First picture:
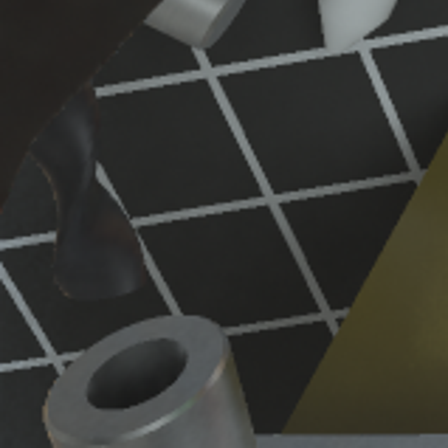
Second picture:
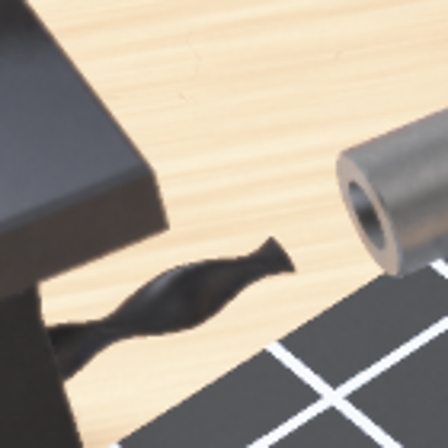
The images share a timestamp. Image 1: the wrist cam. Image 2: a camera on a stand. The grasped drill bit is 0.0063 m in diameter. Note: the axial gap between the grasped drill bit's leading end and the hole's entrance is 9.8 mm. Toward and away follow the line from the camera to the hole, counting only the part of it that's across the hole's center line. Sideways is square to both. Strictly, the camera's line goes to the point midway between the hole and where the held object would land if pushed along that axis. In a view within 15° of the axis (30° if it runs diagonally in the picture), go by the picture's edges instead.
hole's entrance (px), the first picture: (137, 373)
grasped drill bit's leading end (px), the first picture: (106, 287)
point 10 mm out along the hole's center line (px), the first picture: (109, 285)
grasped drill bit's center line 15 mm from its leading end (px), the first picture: (60, 141)
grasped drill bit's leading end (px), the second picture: (282, 254)
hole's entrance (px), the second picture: (367, 216)
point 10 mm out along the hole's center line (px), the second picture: (279, 253)
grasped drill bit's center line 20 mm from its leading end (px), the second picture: (100, 334)
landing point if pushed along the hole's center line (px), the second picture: (368, 218)
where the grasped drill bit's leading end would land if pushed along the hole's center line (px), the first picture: (133, 373)
